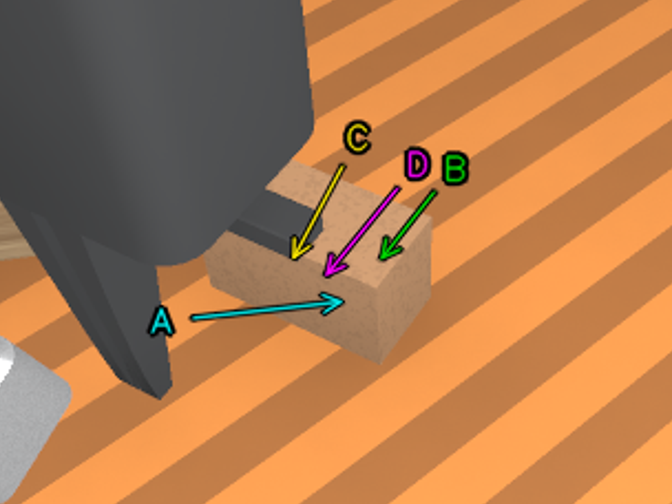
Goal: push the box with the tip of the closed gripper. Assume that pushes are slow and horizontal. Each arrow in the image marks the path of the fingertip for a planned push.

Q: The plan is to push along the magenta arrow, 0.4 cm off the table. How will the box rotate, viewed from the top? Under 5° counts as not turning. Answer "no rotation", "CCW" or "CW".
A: no rotation
